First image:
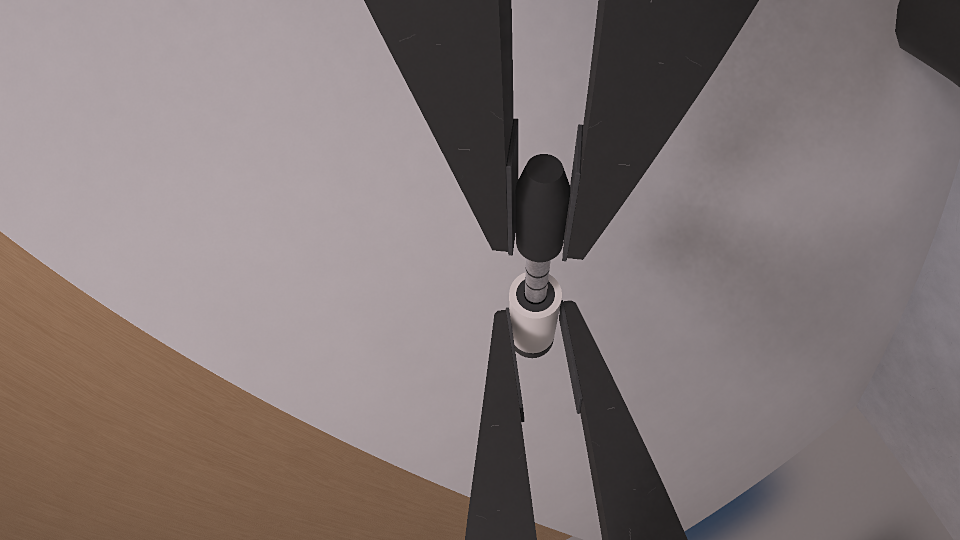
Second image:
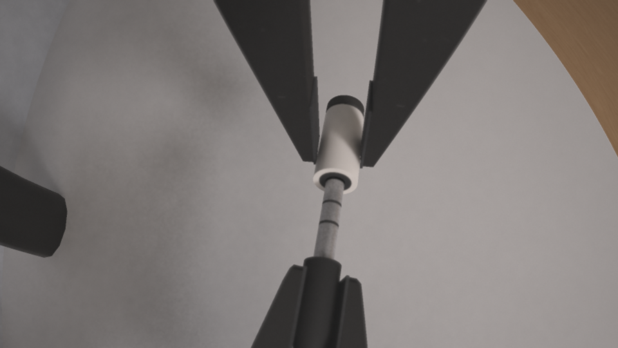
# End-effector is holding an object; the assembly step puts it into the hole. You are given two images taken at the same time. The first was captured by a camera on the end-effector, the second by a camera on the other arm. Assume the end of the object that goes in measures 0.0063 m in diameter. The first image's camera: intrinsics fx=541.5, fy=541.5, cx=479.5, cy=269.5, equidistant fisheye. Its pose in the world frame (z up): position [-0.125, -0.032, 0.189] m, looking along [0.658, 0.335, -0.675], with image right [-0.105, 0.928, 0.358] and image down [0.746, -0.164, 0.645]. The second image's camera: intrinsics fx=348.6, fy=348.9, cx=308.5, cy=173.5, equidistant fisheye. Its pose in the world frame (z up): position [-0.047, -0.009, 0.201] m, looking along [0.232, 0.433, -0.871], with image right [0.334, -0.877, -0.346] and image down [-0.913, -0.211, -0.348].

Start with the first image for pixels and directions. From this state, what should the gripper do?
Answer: It's lined up and straight, so guide it straight in.
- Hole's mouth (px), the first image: (535, 294)
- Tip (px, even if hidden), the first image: (535, 293)
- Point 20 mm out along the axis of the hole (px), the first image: (538, 261)
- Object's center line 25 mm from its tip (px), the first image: (538, 251)
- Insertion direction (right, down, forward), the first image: [0.06, 0.46, 0.89]
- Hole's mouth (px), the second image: (335, 182)
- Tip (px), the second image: (335, 182)
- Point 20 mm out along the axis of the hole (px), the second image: (327, 234)
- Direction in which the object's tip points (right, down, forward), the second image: [0.16, -0.80, 0.58]
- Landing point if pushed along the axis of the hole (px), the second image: (335, 181)
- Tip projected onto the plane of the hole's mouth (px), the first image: (535, 294)
